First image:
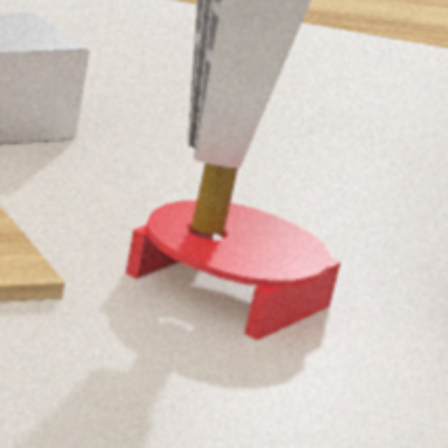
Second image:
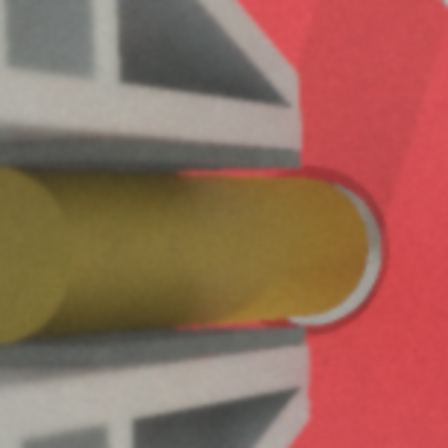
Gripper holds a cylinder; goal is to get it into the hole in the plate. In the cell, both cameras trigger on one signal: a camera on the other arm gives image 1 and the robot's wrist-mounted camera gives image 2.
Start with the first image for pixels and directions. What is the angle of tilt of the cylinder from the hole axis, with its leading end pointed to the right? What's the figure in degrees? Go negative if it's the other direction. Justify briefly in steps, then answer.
Leading end at (207, 228)
10 mm back along its center line: (218, 179)
If it were straight, that would be at (217, 181)
The difference has a component of 0.8 px to the right
At about 5.4 px/mm, that's 0.8 / 5.4 = 0.1 mm
Its rear end leans asin(0.1 / 10) = 1° that way, so its leading end points to the left
Final answer: -1
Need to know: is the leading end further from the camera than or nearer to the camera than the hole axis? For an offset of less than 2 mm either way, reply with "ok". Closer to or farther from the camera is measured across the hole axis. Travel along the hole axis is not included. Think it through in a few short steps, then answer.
The first image: leading end at (207, 228), hole at (207, 230)
The second image: leading end at (304, 247), hole at (307, 251)
Let g be the gap along the axis, d the offset away from the first image's camera, and s the offset to the right in the first image
s ≈ 0.0 mm
In the first image it looks 0.5 mm out along the axis: 0.92 g + 0.4 d = 0.5
In the second image it looks -0.1 mm across the axis (down is positive): 0.99 d + 0.12 s = -0.1
Solving: g = 0.6 mm, d = -0.1 mm
Final answer: ok
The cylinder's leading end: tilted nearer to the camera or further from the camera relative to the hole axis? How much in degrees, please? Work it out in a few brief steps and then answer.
Leading end at (207, 228)
10 mm back along its center line: (218, 179)
If it were straight, that would be at (217, 181)
The difference has a component of 2.5 px further from the camera
At about 1.94 px/mm, that's 2.5 / 1.94 = 1.3 mm
Its rear end leans asin(1.3 / 10) = 7° that way, so its leading end points nearer to the camera
Final answer: nearer, 7°
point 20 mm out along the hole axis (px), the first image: (226, 135)
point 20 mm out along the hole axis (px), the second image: (125, 193)
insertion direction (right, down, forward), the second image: [0.26, 0.05, 0.96]
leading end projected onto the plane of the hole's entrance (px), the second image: (308, 248)
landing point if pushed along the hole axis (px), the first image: (207, 230)
